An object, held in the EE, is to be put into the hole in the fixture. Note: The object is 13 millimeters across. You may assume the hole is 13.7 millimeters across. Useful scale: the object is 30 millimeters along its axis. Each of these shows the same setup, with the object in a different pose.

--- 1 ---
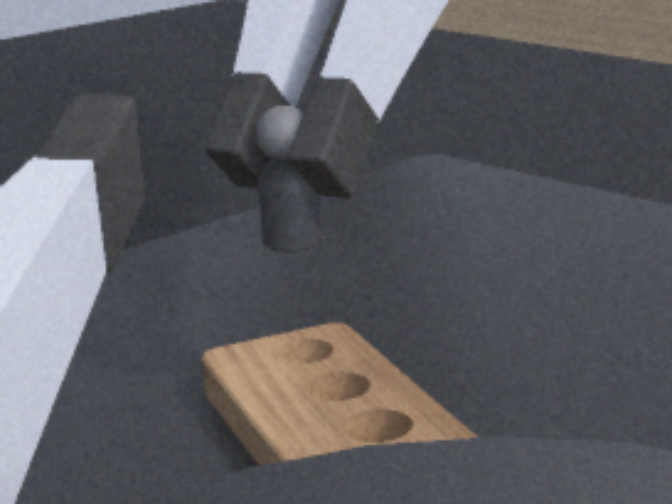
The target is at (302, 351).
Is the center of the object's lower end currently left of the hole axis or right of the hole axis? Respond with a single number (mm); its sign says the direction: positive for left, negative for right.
0.0
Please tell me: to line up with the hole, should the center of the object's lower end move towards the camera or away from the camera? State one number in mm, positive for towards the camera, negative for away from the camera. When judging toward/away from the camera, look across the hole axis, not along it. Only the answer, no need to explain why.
0.0
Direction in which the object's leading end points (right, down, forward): [0.05, 0.98, 0.20]

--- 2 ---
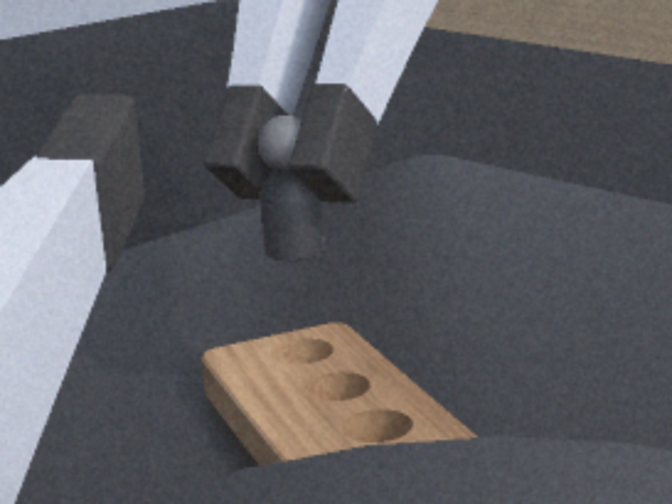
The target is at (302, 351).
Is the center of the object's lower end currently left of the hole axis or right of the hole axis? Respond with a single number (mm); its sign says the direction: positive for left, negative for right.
-0.2
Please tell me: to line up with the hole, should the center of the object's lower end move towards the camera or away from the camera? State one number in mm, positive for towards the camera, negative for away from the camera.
+0.1
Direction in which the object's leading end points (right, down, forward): [0.05, 0.98, 0.21]

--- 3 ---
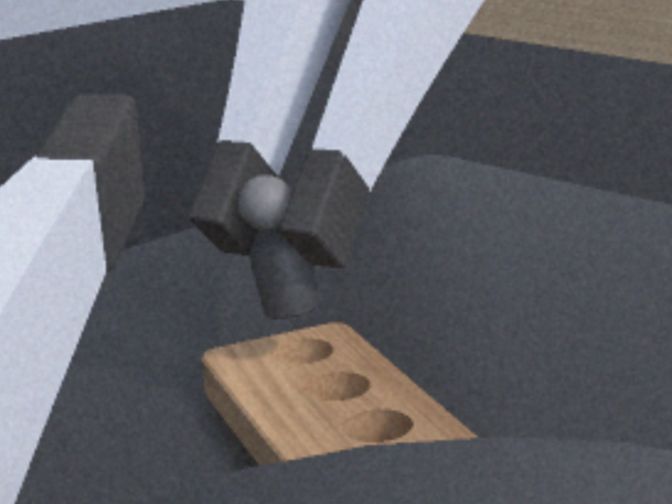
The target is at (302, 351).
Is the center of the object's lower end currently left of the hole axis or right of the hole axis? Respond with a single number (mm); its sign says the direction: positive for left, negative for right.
+1.1
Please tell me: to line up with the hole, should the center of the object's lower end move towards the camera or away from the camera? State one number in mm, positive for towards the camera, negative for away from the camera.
-2.1
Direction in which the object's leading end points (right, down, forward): [0.22, 0.97, 0.13]

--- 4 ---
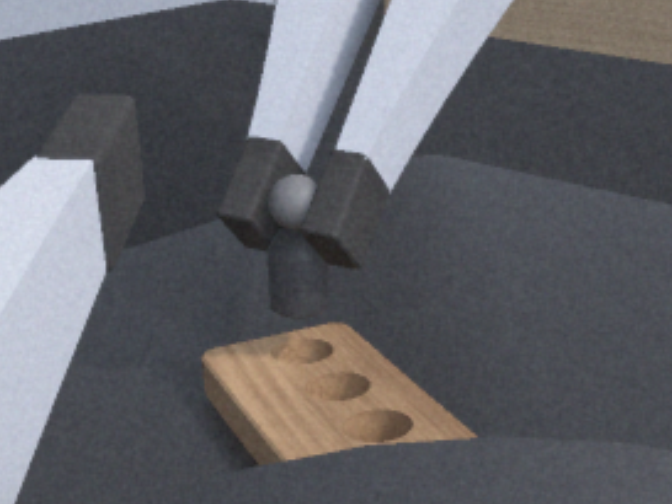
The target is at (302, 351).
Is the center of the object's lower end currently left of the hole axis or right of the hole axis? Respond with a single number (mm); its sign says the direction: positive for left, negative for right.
-0.2
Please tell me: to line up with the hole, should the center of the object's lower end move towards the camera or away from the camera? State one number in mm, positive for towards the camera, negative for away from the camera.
+0.1
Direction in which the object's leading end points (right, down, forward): [-0.01, 0.97, 0.23]

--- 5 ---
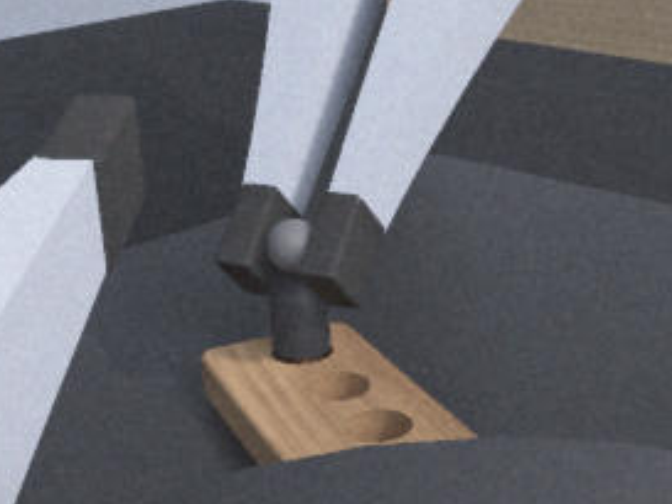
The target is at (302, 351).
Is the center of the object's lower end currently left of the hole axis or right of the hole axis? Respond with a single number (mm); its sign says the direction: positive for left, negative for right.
0.0
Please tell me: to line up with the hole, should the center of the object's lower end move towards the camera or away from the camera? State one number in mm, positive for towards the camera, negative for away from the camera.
0.0
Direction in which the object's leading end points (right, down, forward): [0.04, 0.98, 0.21]

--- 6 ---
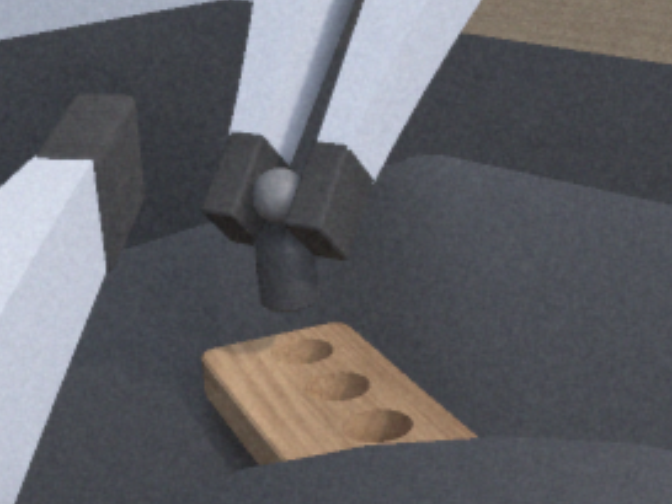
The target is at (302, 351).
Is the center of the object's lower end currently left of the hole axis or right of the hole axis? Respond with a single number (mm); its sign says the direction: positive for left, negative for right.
+1.8
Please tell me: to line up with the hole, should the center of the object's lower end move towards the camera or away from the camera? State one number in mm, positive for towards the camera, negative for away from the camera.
+1.0
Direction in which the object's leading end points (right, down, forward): [0.05, 0.98, 0.20]

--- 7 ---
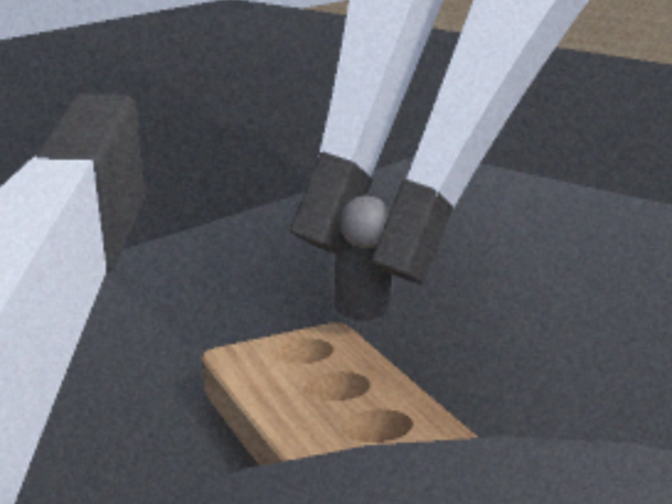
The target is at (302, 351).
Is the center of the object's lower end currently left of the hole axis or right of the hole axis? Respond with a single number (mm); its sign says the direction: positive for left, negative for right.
-14.1
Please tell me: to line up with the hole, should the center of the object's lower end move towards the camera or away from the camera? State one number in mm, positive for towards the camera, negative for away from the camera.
+19.5
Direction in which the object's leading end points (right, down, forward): [-0.08, 0.86, 0.50]

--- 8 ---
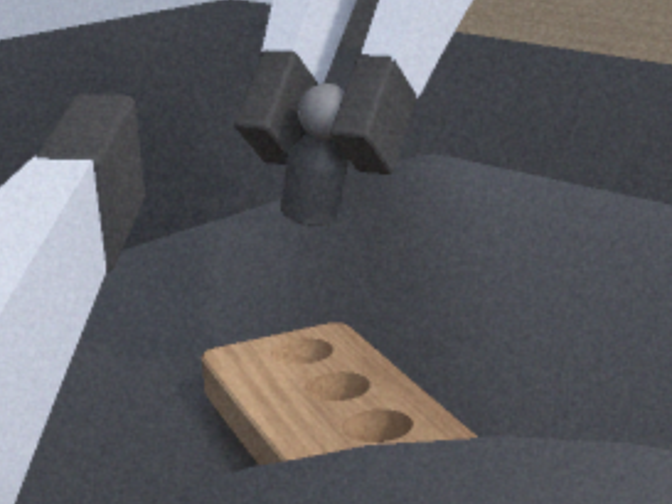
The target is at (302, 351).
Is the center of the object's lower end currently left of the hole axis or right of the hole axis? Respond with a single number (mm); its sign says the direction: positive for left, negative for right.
-4.0
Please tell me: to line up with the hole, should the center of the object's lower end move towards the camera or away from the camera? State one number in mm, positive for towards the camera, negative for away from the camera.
+7.1
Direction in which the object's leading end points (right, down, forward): [-0.18, 0.93, 0.31]
